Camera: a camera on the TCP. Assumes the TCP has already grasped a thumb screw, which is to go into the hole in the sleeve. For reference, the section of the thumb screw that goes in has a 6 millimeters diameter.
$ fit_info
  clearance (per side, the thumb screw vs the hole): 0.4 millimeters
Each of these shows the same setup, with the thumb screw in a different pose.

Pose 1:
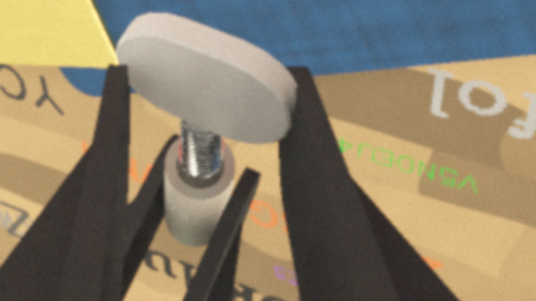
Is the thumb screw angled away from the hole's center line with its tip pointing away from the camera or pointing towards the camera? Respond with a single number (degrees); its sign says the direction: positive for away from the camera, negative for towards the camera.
-9
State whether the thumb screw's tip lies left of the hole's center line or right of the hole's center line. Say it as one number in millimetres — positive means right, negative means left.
0
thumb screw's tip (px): (200, 160)
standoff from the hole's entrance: 2 mm

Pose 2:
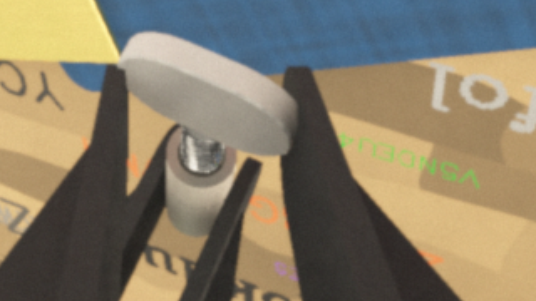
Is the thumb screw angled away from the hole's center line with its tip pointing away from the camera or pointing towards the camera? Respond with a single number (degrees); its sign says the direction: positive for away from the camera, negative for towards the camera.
0
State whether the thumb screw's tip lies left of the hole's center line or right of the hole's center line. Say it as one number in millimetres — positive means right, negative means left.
0
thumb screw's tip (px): (201, 153)
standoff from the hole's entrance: 0 mm

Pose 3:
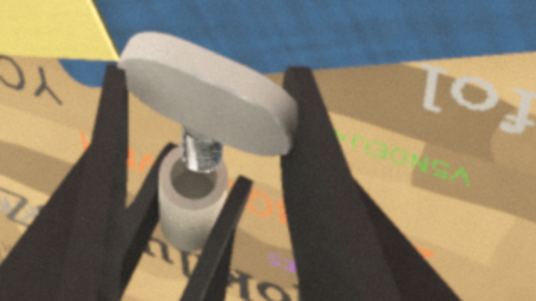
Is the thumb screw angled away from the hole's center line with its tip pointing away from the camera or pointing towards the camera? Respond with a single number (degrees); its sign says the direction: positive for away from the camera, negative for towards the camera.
-1
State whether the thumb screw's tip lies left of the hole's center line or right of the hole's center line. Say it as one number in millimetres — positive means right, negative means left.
1
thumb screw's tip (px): (201, 153)
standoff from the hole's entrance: 5 mm

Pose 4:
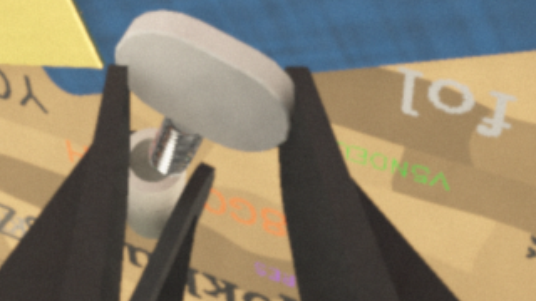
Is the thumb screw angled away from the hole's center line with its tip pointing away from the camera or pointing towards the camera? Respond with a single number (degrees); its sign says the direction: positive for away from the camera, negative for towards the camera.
-8
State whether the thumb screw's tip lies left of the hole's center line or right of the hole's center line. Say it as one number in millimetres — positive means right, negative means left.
2
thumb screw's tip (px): (169, 158)
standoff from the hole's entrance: 7 mm

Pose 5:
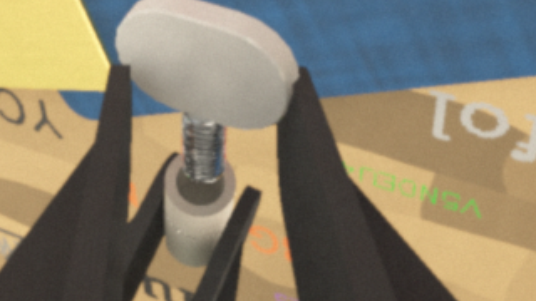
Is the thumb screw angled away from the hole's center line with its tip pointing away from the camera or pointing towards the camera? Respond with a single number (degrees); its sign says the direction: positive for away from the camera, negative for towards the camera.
-19
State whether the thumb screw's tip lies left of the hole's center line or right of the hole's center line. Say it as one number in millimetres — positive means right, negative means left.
0
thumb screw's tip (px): (203, 166)
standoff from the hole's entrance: 3 mm

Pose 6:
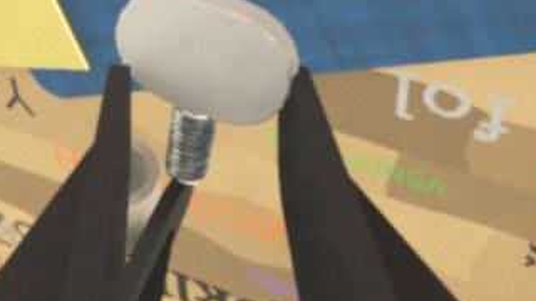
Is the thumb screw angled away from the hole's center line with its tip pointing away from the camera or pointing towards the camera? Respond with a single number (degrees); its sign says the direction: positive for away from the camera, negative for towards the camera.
-28
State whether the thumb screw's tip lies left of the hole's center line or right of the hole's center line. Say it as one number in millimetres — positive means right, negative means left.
8
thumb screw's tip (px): (185, 169)
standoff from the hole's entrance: 1 mm

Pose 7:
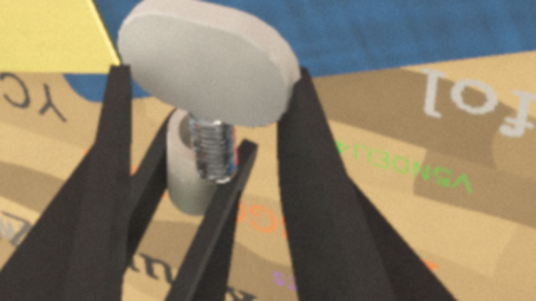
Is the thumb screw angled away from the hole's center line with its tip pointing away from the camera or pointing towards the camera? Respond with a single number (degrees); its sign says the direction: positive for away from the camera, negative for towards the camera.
-19
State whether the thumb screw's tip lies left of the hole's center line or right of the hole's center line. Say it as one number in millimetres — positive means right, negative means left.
3
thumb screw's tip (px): (216, 167)
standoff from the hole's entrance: 8 mm

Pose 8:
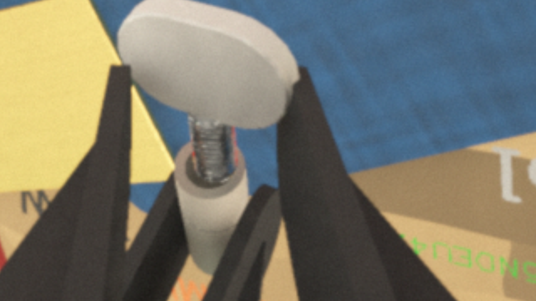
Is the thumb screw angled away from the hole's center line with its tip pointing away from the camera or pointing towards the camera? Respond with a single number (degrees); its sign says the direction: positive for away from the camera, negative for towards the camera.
-9
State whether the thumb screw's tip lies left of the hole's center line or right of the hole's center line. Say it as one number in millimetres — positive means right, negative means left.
1
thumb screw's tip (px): (216, 166)
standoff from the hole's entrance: 1 mm
